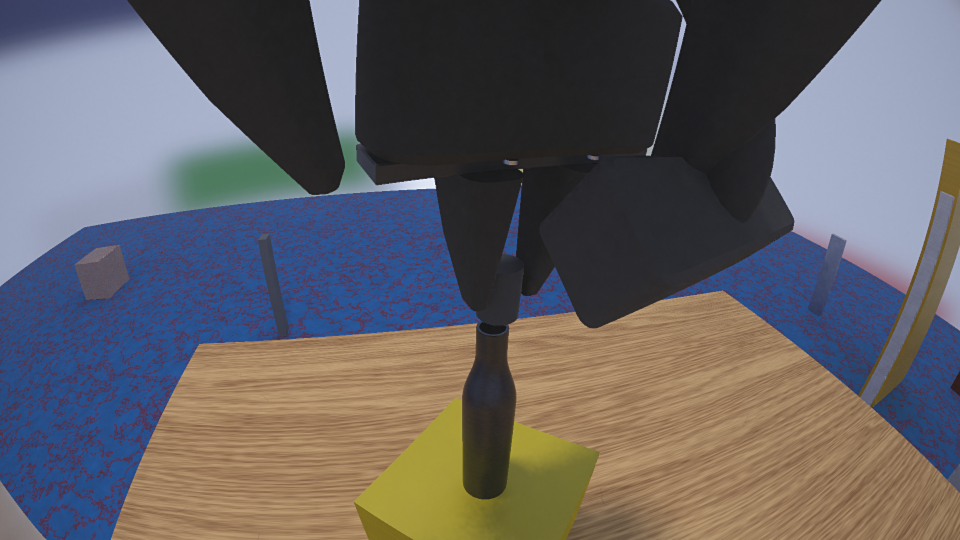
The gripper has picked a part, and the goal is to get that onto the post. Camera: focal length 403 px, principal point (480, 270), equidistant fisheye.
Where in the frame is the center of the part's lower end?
(496, 313)
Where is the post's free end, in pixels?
(492, 326)
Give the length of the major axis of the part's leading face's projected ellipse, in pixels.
43 px
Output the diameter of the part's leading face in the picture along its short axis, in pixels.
23 px
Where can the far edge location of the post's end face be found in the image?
(493, 318)
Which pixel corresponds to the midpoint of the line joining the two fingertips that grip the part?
(500, 295)
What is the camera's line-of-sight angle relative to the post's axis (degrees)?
57°
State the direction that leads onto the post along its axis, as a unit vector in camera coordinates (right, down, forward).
[-0.02, 0.91, 0.42]
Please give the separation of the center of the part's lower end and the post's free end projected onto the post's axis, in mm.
11 mm
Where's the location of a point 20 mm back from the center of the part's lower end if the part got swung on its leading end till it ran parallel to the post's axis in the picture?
(498, 272)
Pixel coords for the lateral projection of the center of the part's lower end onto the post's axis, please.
(493, 307)
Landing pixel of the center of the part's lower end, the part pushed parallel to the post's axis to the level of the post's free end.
(495, 334)
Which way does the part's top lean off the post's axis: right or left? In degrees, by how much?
Right, 2°
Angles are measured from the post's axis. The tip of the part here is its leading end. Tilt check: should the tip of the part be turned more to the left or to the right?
right
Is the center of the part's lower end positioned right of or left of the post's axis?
Right
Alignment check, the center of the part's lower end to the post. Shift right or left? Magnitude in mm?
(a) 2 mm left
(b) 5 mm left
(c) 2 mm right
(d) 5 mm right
a
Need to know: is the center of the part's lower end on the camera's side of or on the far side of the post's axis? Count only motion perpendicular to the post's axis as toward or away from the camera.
Camera's side
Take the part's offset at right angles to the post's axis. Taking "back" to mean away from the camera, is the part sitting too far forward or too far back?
too far forward
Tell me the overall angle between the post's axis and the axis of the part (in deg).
3°
